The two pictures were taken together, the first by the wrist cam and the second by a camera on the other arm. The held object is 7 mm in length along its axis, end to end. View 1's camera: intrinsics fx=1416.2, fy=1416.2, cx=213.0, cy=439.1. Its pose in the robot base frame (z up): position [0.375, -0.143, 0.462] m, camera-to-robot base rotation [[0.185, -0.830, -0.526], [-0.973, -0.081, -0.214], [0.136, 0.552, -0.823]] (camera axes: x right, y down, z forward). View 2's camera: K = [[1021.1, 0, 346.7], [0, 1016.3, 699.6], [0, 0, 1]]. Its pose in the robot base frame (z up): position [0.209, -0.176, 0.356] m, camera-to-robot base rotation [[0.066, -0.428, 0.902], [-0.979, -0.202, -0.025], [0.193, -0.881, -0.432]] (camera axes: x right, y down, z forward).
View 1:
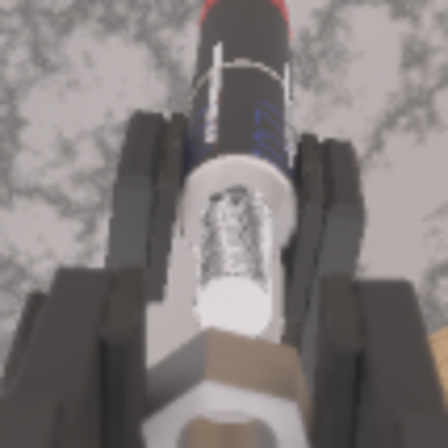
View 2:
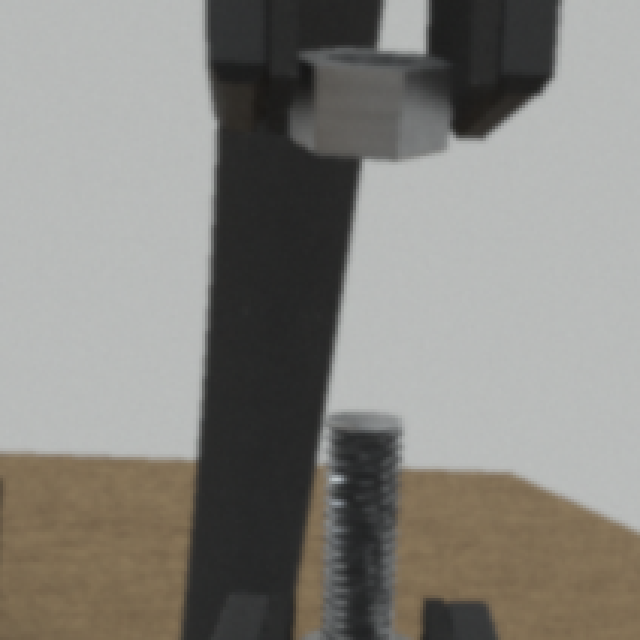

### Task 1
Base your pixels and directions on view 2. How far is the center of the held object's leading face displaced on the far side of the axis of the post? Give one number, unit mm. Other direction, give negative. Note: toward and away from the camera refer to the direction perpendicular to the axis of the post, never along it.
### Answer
4.7

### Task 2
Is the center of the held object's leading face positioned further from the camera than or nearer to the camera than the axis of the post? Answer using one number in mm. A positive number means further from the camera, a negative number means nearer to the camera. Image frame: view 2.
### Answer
4.7

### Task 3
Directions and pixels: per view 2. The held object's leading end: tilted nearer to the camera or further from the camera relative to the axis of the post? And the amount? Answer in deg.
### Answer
13° further

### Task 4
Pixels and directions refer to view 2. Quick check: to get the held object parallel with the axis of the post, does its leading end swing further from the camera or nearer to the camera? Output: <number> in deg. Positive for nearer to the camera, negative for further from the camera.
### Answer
13
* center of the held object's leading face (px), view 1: [230, 388]
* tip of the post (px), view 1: [233, 311]
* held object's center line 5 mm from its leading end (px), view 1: [228, 430]
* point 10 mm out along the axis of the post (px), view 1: [231, 359]
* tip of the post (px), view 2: [364, 417]
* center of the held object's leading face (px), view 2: [367, 145]
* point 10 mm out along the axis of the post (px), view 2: [368, 309]
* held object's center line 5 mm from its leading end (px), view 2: [370, 82]
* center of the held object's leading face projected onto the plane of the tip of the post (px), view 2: [359, 409]
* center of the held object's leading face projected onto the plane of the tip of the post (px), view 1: [234, 268]
